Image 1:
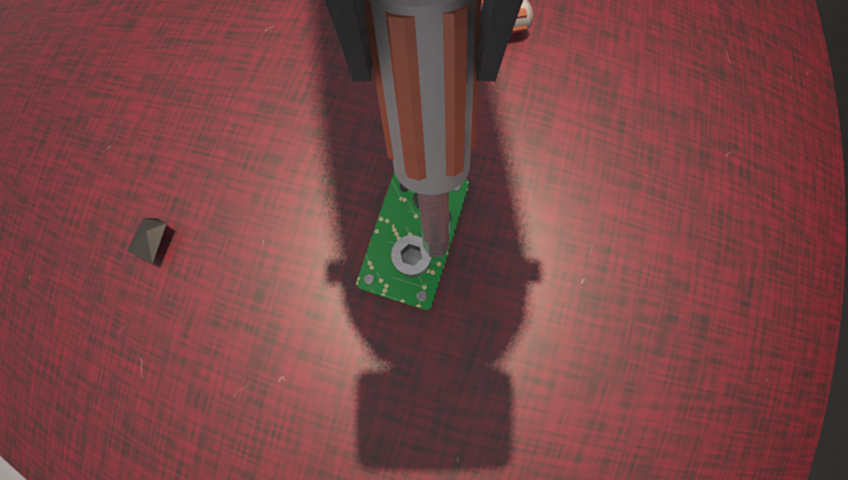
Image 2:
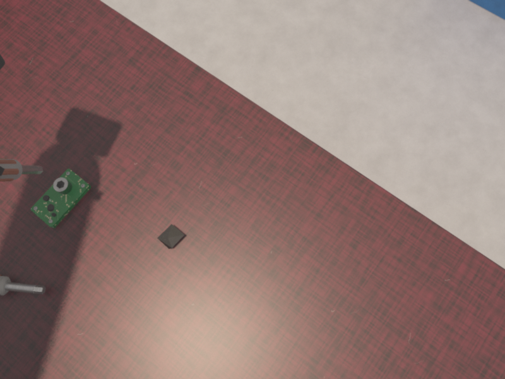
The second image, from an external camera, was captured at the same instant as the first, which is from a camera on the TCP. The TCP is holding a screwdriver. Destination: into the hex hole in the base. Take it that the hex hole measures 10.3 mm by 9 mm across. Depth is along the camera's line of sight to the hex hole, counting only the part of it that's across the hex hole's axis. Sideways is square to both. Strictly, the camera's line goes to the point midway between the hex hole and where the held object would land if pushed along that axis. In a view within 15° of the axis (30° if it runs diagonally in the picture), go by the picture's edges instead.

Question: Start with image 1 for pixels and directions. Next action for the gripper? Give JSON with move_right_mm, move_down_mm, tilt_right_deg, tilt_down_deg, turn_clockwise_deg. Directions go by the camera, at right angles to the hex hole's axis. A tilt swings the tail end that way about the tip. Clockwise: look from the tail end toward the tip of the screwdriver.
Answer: {"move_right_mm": -10.8, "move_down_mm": -3.2, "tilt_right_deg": 2, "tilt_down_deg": 20, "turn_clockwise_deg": 17}
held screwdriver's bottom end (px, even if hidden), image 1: [436, 247]
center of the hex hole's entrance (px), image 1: [411, 254]
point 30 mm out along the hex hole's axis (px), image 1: [407, 241]
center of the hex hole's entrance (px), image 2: [60, 184]
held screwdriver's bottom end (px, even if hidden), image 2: [39, 169]
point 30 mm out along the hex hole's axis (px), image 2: [48, 176]
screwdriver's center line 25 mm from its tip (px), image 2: [25, 169]
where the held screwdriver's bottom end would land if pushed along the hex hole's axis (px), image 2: [53, 179]
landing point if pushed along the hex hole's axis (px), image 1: [435, 261]
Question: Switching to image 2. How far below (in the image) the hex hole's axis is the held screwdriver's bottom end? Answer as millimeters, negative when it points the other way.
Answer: -1
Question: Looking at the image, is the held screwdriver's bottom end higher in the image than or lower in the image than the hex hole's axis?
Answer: higher
